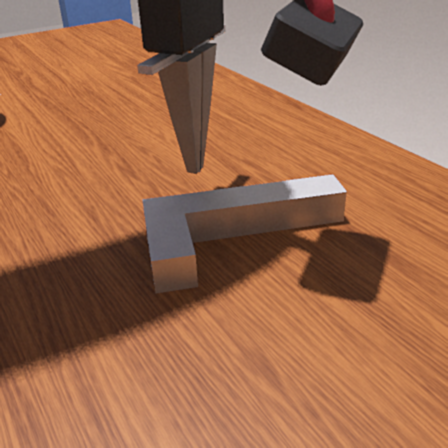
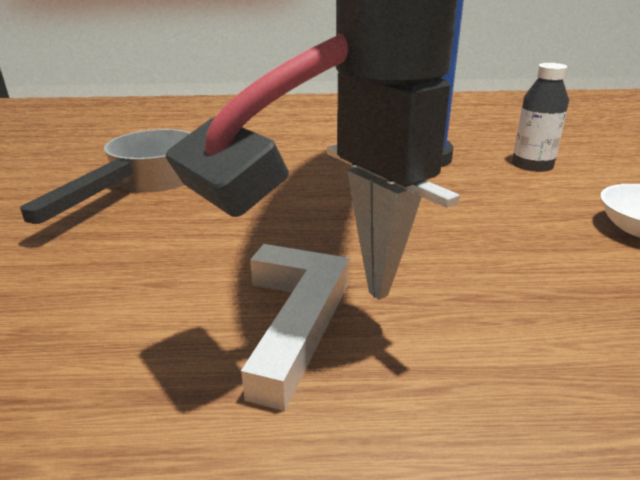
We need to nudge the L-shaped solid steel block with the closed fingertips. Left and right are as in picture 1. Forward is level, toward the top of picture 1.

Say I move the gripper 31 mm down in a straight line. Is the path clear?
No
